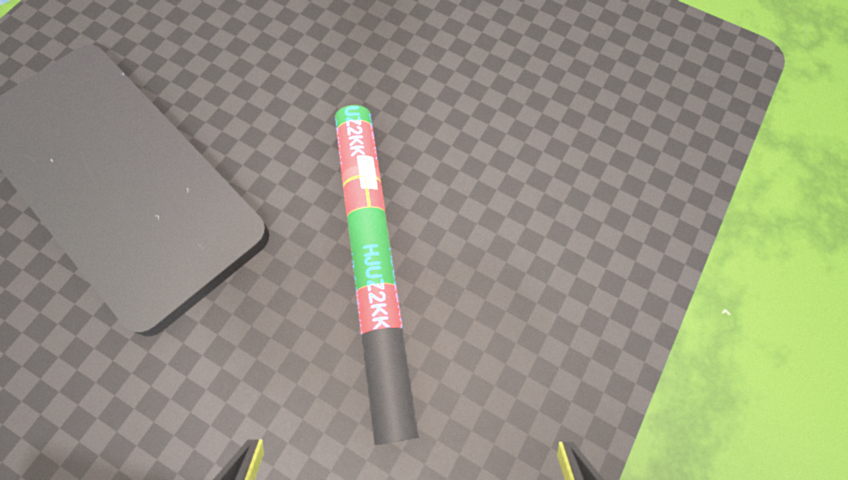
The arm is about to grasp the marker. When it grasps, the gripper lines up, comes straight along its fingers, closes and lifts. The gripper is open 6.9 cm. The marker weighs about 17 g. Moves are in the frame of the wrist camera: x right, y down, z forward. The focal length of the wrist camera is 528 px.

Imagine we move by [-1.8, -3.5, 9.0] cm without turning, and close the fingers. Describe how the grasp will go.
It's held firmly, and lifts cleanly.

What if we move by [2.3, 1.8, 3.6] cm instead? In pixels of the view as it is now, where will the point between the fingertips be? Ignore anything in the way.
[490, 459]

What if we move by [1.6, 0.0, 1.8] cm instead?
[471, 420]

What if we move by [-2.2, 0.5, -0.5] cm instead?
[312, 478]
